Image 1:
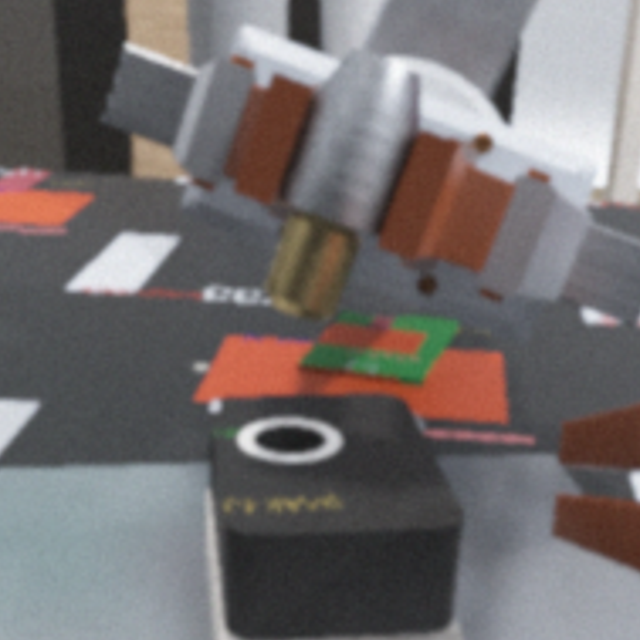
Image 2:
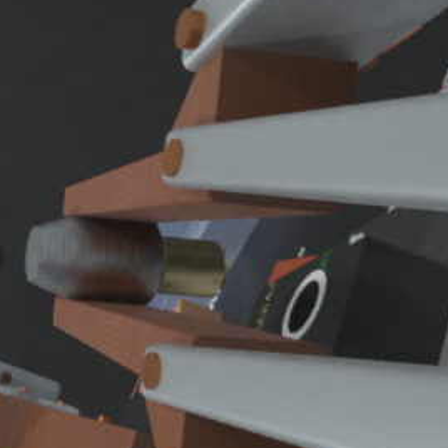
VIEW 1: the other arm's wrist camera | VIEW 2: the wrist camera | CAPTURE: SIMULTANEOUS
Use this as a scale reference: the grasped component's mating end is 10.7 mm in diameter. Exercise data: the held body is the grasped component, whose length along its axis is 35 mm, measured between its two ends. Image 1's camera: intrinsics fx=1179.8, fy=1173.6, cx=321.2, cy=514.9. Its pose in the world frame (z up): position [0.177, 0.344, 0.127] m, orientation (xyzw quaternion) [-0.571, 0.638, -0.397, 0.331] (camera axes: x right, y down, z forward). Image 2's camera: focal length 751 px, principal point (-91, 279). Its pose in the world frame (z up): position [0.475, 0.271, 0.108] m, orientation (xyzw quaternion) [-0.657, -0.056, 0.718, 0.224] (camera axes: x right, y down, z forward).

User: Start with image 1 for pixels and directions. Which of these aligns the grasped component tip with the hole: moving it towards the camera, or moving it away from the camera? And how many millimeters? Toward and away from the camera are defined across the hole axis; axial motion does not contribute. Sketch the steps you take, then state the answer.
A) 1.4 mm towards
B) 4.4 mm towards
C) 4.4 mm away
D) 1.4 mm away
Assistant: Image 1: leading end at (295, 312), hole at (289, 439)
Image 2: leading end at (218, 269), hole at (303, 306)
Let g be the gap along the axis, d the offset away from image 1's camera, and s the offset to the right in image 1
s ≈ 0.4 mm
In image 1 it looks 18.1 mm out along the axis: 0.91 g + 0.41 d = 18.1
In image 2 it looks 15.6 mm out along the axis: 0.95 g - 0.31 d - 0.08 s = 15.6
Solving: g = 17.9 mm, d = 4.4 mm
Answer: B
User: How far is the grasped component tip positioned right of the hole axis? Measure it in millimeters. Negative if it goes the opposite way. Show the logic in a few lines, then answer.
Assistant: Leading end at (295, 312), hole at (289, 439)
Gap along the axis ≈ 17.9 mm
Pushed straight in, it lands at (293, 427)
Its miss has a component of 2.8 px right
Scale that way ≈ 6.8 px/mm
Offset = 2.8 / 6.8 = 0.4 mm
Answer: 0.4
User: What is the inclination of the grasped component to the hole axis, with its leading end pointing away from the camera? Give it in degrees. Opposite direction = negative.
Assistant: -11
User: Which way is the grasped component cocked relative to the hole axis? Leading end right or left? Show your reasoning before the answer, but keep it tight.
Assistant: Leading end at (295, 312)
30 mm back along its center line: (371, 103)
If it were straight, that would be at (300, 90)
The difference has a component of 72.8 px right
At about 7.55 px/mm, that's 72.8 / 7.55 = 9.6 mm
Its tail end leans asin(9.6 / 30) = 19° that way, so its leading end points left
Answer: Left
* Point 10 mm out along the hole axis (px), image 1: (291, 375)
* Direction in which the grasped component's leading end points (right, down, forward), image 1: [-0.35, 0.90, 0.26]
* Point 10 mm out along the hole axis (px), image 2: (251, 286)
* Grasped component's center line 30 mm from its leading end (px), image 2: (61, 256)
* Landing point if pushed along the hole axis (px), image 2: (312, 306)
